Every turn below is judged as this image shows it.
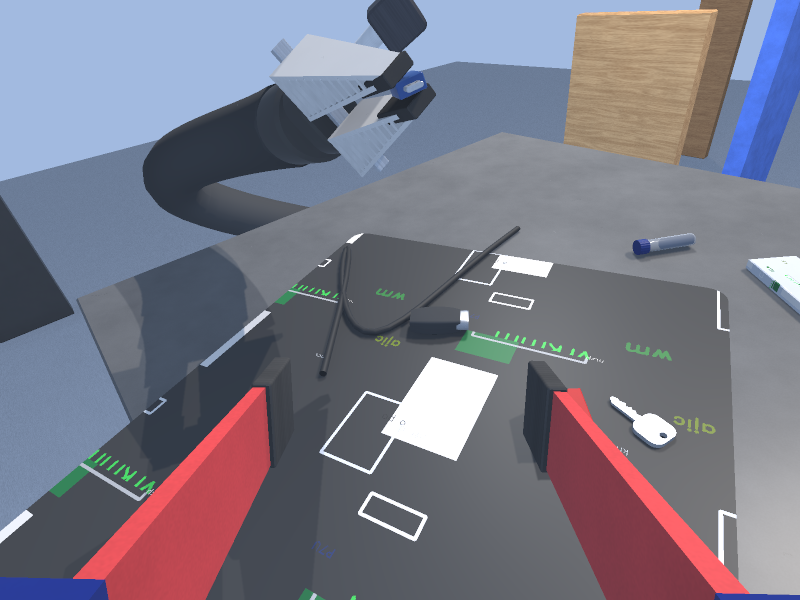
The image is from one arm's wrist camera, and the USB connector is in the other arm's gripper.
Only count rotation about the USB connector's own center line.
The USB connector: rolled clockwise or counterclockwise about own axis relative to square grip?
Clockwise
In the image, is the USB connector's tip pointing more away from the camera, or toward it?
Toward
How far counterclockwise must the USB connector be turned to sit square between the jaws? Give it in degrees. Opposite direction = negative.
19
